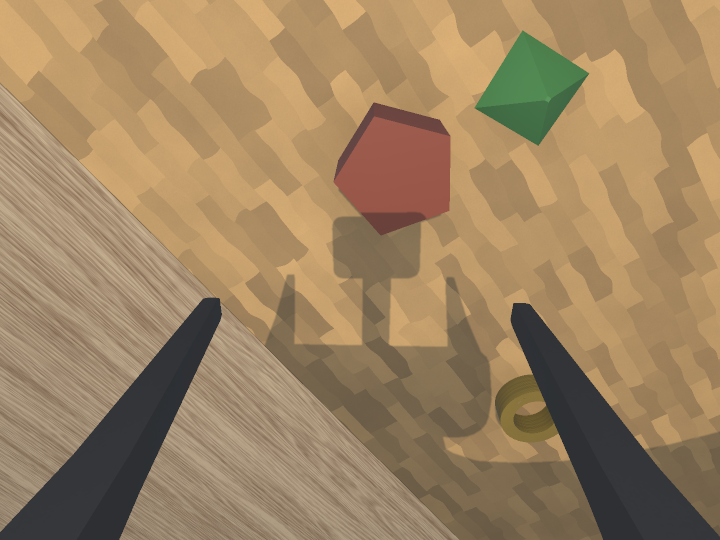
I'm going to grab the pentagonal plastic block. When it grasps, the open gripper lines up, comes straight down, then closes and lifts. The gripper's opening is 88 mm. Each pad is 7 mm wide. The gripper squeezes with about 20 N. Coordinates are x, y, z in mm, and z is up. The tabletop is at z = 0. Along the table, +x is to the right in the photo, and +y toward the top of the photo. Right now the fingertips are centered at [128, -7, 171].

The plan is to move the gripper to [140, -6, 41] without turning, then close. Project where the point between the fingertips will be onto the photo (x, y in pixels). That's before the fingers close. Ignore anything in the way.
[390, 178]

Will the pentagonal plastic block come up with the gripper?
Yes.
